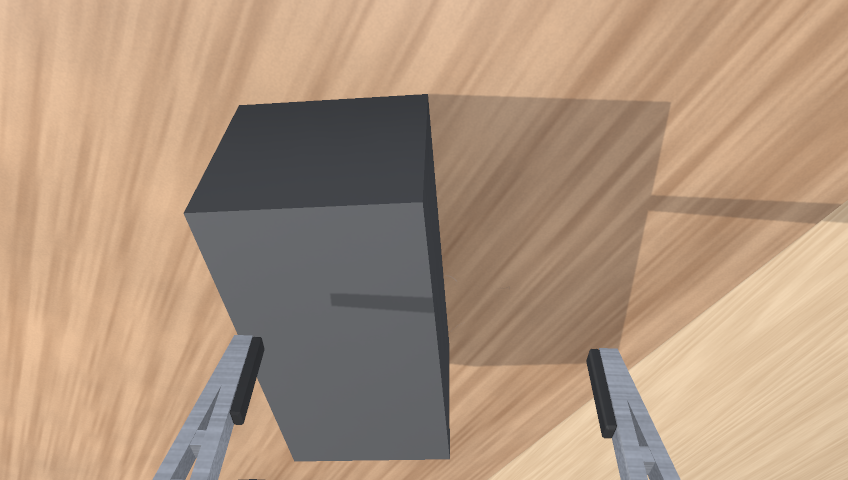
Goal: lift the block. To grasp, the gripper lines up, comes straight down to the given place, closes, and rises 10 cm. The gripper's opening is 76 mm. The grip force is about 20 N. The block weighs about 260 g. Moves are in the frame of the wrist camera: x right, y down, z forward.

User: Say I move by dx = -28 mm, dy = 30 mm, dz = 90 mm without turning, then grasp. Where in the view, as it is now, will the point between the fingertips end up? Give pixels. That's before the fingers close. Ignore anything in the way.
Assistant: (352, 383)

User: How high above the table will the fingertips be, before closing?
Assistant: 17 mm

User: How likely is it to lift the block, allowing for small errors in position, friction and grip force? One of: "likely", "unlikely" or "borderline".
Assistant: unlikely
